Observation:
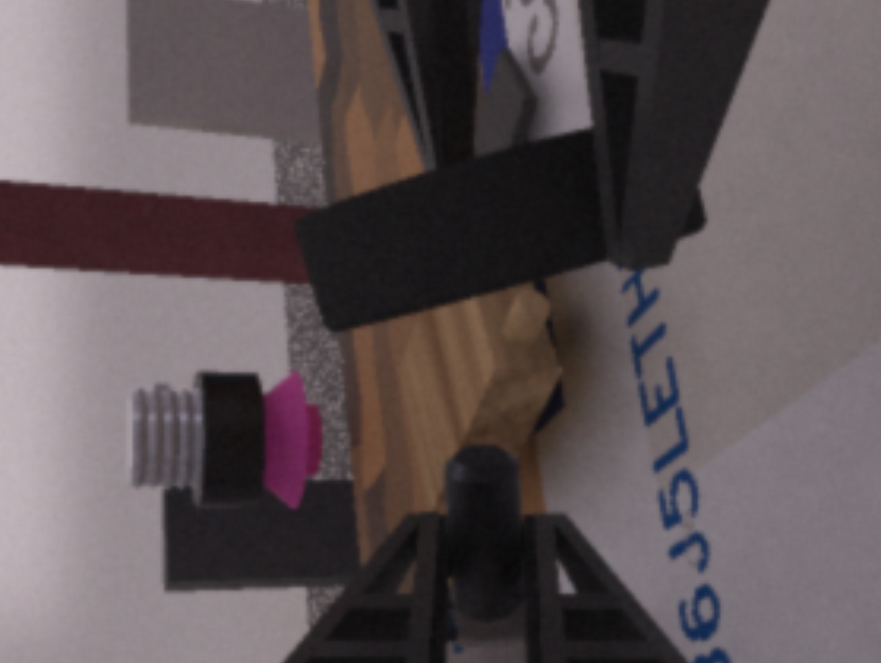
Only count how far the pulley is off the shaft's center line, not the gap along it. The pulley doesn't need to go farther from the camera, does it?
No, it doesn't.
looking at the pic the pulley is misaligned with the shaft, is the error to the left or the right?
to the right
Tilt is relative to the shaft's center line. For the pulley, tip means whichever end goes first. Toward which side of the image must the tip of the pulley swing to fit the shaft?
Left
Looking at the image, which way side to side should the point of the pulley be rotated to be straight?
Left
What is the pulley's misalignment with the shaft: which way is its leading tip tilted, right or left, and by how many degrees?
Right, 13 degrees
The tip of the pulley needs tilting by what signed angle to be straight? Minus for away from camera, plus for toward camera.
-16°
